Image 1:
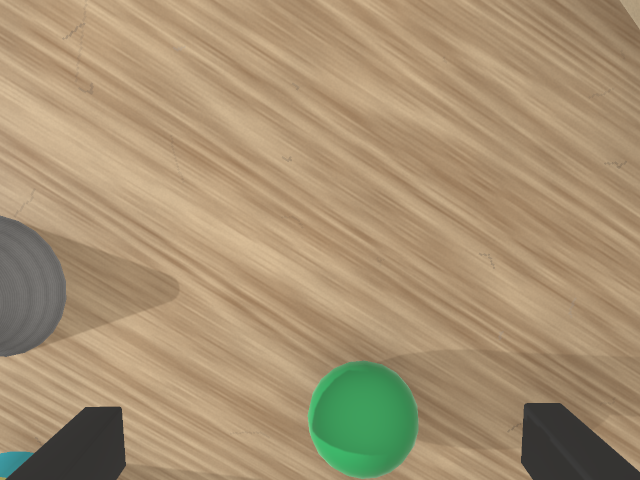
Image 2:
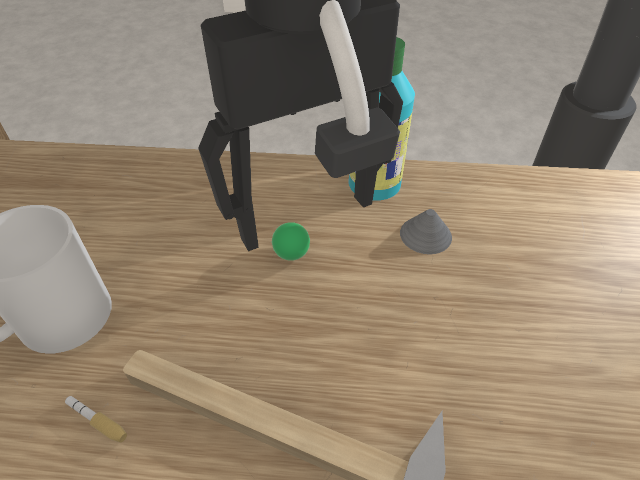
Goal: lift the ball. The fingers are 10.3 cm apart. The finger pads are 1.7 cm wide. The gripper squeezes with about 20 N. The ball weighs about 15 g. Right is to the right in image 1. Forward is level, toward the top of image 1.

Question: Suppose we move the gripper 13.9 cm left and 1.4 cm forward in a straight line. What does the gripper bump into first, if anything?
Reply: Nothing
